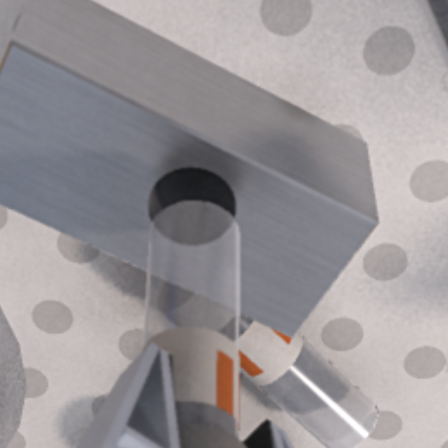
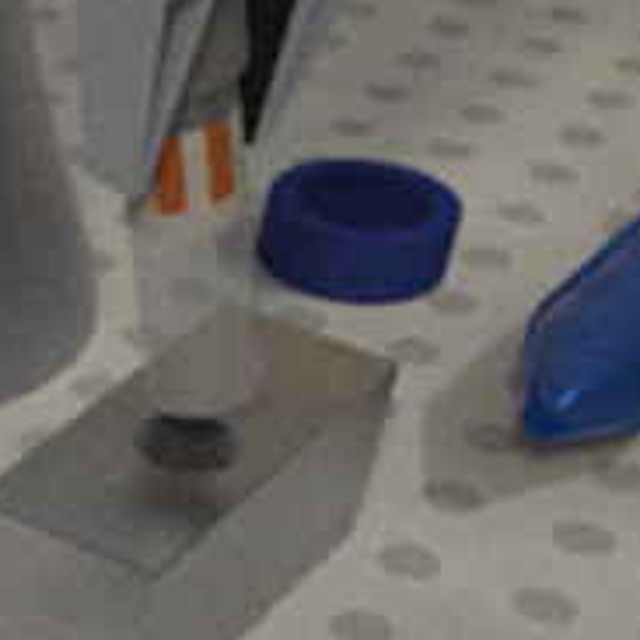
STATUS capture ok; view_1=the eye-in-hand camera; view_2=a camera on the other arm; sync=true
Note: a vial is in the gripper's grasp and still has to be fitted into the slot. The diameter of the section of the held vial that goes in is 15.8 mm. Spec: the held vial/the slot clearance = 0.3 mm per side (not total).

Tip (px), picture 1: (194, 229)
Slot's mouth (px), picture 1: (191, 207)
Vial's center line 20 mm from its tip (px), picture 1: (191, 317)
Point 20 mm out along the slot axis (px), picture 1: (186, 267)
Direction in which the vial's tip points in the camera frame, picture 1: [0.04, -0.83, 0.56]
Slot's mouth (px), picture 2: (188, 442)
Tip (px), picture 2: (205, 391)
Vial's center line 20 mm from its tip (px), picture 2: (192, 266)
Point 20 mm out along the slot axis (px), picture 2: (212, 320)
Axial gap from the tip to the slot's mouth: 9.2 mm
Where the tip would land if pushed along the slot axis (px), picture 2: (194, 446)
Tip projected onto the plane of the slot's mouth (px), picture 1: (196, 202)

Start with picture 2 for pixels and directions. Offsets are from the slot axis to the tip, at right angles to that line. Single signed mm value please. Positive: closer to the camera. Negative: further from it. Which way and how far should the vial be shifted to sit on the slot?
-0.8

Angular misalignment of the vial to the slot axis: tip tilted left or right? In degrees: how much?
15° right

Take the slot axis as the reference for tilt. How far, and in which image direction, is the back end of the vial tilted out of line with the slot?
15° to the left

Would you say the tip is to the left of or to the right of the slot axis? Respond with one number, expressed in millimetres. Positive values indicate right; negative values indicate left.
1.0
